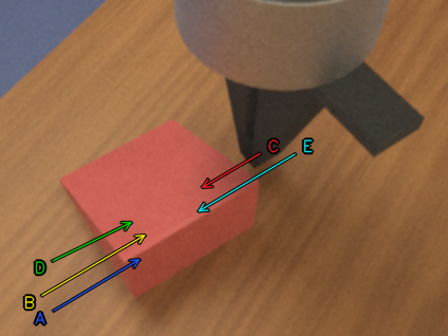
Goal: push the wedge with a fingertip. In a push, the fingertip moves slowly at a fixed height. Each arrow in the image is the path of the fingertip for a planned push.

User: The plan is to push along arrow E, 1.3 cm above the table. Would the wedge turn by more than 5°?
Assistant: Yes.
